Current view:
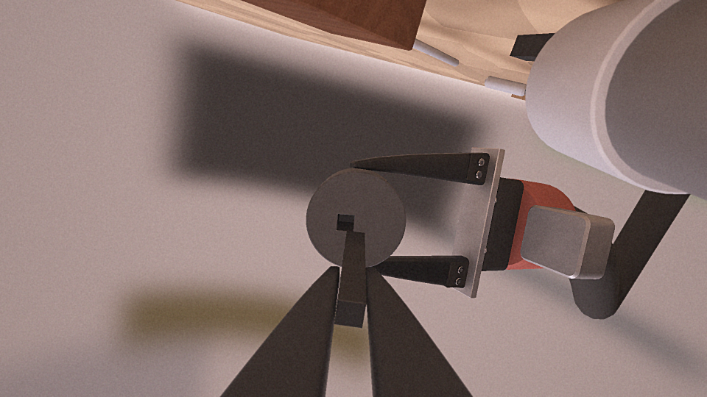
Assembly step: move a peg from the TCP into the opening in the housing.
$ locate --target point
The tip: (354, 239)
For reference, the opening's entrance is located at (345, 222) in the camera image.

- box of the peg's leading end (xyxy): [344, 230, 364, 249]
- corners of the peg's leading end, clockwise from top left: (346, 230), (364, 232), (362, 249), (344, 247)
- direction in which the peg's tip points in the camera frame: [0.02, -0.24, 0.97]

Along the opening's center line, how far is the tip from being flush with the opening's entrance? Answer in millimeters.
Unclear when looking along the axis: probably 13 to 31 mm. A look from the side would help.
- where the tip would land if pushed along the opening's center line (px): (354, 228)
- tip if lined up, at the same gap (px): (344, 233)

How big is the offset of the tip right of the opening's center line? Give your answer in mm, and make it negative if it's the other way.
5

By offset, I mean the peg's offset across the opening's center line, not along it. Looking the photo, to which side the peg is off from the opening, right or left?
Right

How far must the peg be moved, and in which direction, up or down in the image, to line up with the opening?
3 mm up

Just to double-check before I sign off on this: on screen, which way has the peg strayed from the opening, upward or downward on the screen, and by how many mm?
Downward, 3 mm

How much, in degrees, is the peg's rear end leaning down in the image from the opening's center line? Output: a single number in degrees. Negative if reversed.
6

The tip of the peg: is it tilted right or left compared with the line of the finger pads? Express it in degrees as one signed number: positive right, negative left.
1
